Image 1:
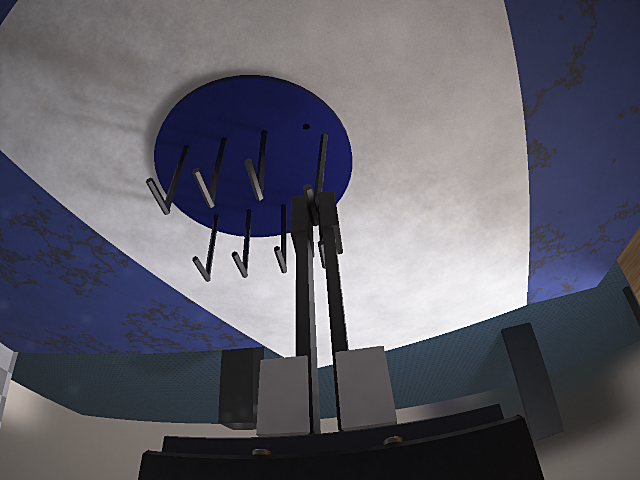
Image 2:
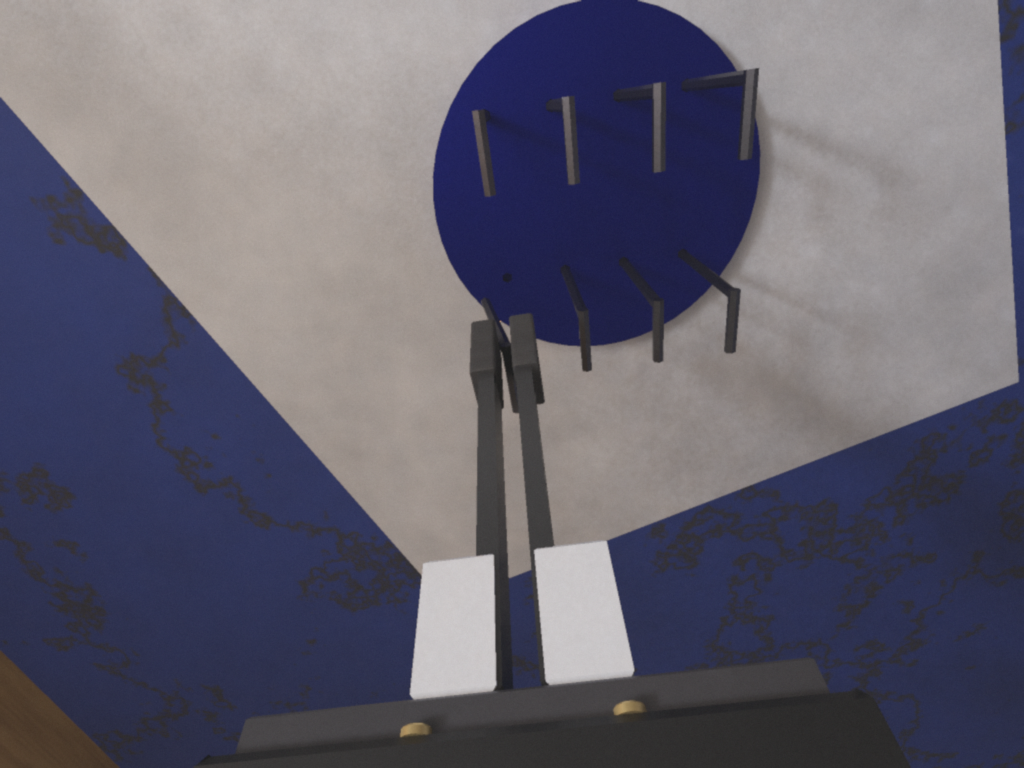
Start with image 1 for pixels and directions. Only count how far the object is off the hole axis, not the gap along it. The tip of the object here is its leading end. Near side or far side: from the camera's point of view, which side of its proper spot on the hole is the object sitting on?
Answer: Near side
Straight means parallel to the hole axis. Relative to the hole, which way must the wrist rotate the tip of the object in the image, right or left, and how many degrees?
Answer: Left, 8 degrees
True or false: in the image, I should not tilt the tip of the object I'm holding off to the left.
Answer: False
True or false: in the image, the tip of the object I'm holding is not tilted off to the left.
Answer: True
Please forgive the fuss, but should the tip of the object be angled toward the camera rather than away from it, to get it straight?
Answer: No
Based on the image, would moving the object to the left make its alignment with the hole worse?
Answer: No
